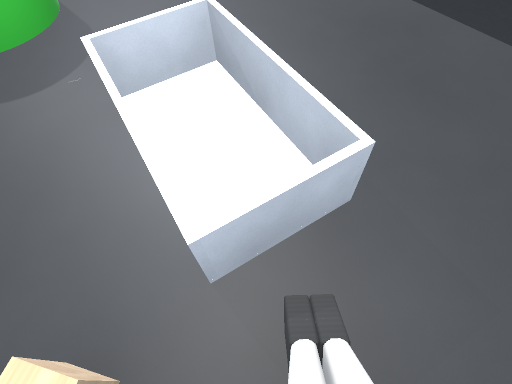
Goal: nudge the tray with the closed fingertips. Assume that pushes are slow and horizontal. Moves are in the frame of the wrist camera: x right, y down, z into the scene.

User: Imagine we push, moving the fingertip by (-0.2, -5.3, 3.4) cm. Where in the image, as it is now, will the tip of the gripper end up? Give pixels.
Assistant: (291, 178)

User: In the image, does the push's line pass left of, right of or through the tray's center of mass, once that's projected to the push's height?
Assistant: Right of it

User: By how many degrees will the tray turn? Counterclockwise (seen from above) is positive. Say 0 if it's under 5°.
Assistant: 11
